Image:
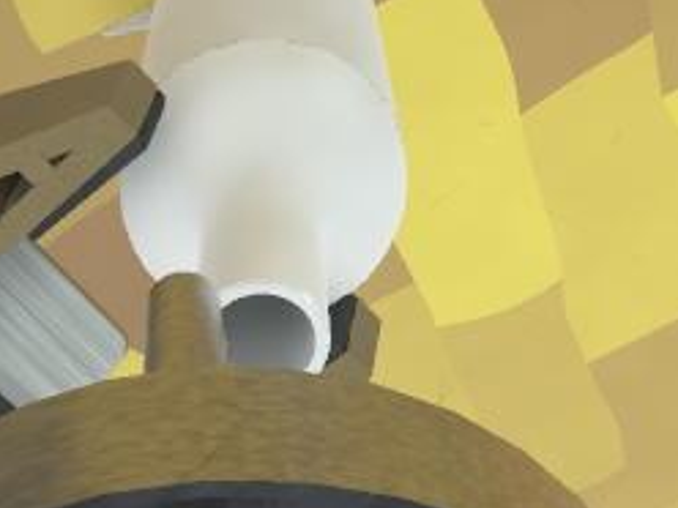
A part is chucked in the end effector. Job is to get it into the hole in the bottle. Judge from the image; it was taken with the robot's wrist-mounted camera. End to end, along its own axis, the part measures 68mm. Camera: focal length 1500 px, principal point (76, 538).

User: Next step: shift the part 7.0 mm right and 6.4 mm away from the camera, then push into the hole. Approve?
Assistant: Not yet. Swing the part's rear end 4° left, pivoting on its tip. Then make that move, and push it straight in.
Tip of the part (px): (183, 305)
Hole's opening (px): (260, 343)
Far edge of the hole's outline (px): (257, 391)
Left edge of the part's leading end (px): (146, 305)
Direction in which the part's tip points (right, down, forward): [0.03, -0.55, 0.83]

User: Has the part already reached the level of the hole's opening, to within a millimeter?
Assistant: No
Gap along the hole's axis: 5.8 mm
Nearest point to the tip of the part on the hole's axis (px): (260, 374)
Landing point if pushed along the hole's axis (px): (186, 276)
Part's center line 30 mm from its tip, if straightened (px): (164, 497)
